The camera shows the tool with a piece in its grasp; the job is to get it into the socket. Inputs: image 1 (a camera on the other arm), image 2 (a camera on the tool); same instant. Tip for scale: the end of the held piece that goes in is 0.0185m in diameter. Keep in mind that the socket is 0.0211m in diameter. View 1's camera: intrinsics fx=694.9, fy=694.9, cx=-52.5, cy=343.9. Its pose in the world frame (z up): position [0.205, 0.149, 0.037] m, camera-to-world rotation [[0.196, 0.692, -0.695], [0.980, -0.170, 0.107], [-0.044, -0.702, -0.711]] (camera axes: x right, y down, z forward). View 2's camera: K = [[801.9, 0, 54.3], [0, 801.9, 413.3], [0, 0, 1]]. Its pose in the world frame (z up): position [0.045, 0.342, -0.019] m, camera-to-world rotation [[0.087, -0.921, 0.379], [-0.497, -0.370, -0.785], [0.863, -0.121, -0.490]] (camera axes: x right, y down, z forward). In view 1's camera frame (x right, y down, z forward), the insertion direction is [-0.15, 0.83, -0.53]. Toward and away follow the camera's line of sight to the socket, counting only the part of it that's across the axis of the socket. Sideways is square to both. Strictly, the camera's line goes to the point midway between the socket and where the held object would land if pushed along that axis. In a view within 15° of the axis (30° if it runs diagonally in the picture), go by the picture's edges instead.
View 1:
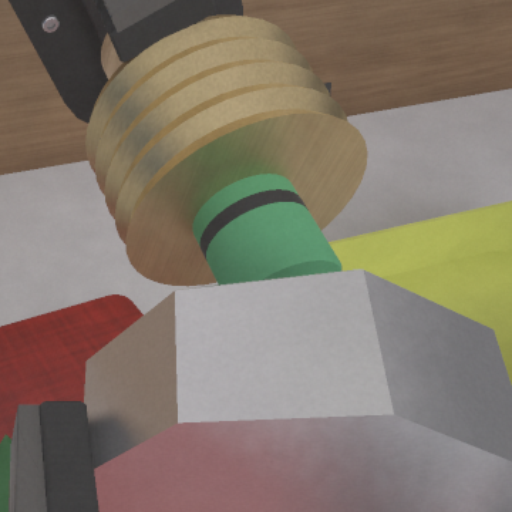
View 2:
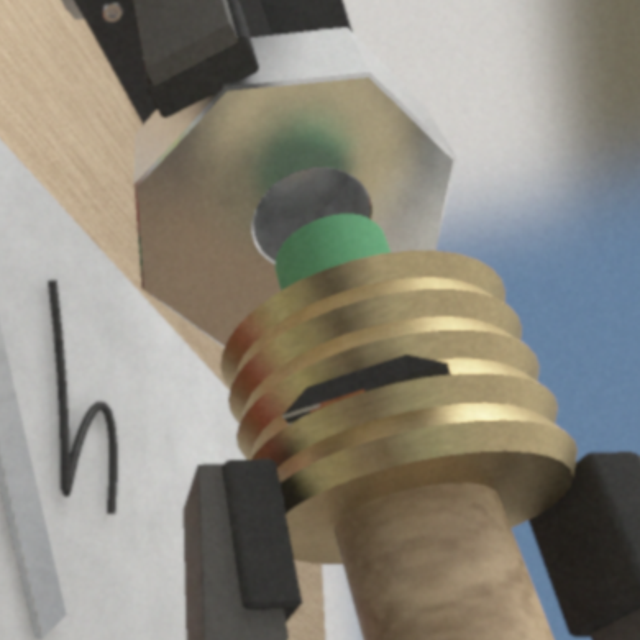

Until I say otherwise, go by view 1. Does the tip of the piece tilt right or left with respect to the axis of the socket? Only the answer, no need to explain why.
right

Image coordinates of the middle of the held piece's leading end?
[287, 294]

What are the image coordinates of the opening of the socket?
[279, 367]

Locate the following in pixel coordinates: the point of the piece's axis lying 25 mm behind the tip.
[230, 190]

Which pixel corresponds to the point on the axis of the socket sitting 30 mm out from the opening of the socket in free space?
[263, 229]

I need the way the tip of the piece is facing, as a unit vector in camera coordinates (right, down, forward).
[0.17, 0.83, -0.54]

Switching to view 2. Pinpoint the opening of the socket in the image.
[311, 221]

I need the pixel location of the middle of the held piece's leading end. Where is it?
[327, 250]

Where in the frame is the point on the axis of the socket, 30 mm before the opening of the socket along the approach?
[338, 317]

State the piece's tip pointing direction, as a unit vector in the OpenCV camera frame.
[-0.08, -0.87, 0.50]

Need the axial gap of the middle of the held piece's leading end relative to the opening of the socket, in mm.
14 mm

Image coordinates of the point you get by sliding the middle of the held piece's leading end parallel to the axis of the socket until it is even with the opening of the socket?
[315, 208]

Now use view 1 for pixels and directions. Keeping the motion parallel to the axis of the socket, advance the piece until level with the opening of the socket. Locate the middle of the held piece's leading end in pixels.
[297, 365]

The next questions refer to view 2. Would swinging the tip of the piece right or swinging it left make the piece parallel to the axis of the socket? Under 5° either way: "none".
none
